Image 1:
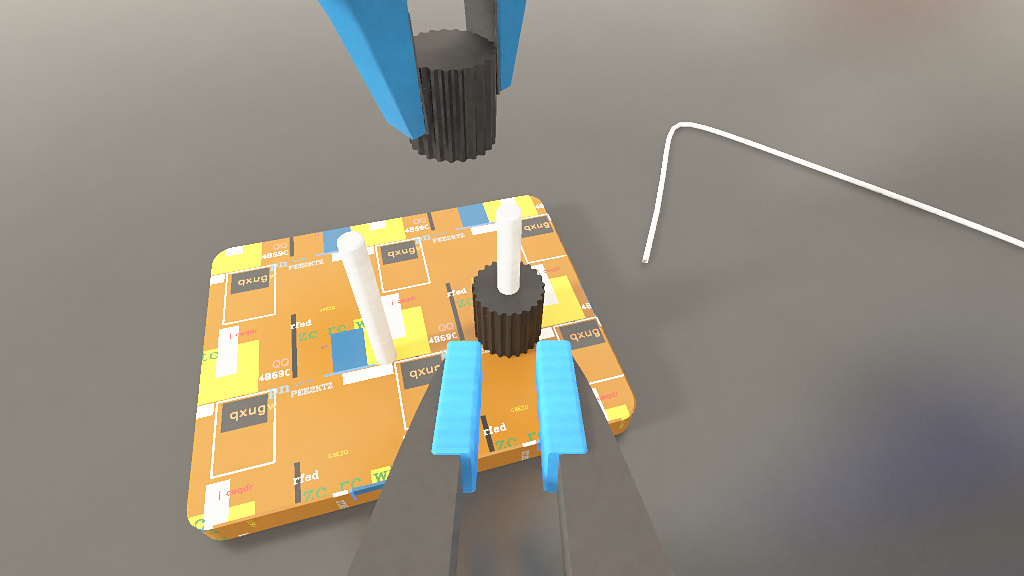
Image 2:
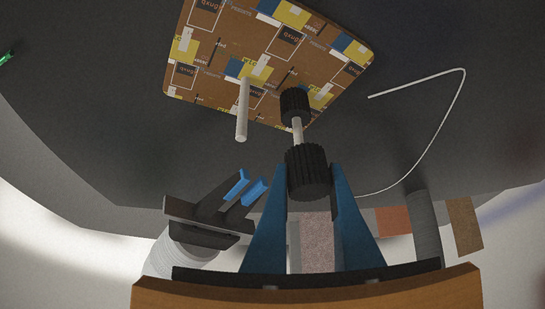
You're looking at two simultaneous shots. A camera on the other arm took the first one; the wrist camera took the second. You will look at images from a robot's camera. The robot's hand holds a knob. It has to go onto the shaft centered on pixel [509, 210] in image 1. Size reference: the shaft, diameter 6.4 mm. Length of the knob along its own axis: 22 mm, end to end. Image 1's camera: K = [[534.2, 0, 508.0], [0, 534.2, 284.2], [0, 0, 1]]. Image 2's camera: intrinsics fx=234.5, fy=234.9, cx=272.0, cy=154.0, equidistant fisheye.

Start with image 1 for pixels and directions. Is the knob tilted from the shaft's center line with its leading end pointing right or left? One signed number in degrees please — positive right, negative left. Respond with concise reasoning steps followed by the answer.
Leading end at (453, 138)
20 mm back along its center line: (448, 58)
If it were straight, that would be at (446, 60)
The difference has a component of 2.0 px right
At about 4.56 px/mm, that's 2.0 / 4.56 = 0.4 mm
Its tail end leans asin(0.4 / 20) = 1° that way, so its leading end points left
=> -1
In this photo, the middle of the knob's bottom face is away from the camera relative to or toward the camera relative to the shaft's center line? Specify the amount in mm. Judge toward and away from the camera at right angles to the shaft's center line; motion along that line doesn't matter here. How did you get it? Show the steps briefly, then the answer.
Image 1: leading end at (453, 138), shaft at (509, 210)
Image 2: leading end at (304, 154), shaft at (300, 155)
Let g be the gap along the axis, d the offset away from image 1's camera, and s the offset to the right in image 1
s ≈ -13.2 mm
In image 1 it looks 17.6 mm out along the axis: 0.74 g + 0.67 d + 0.04 s = 17.6
In image 2 it looks -0.4 mm out along the axis: 0.85 g - 0.35 d + 0.4 s = -0.4
Solving: g = 11.6 mm, d = 14.2 mm
=> 14.2 mm away
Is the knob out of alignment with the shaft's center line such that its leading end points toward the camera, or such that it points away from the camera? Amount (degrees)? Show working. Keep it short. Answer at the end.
If it were straight, the knob would be seen about 55° from end-on
It's seen about 58° from end-on
Its tail end leans 58 - 55 = 3° away from the camera, so its leading end points toward the camera
=> 3 deg toward
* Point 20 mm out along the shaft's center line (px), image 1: (510, 142)
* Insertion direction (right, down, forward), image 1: [-0.01, 0.64, 0.77]
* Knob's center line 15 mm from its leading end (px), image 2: (308, 180)
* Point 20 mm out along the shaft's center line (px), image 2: (303, 185)
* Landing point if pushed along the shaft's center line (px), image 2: (302, 136)
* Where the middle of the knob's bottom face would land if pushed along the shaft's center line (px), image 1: (456, 175)
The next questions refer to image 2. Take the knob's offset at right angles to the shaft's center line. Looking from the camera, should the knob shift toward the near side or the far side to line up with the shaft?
Far side
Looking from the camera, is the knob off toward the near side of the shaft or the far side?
Near side
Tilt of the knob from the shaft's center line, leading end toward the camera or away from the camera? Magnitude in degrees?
1 deg away
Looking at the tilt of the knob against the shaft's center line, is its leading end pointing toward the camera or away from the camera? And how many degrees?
1 deg away
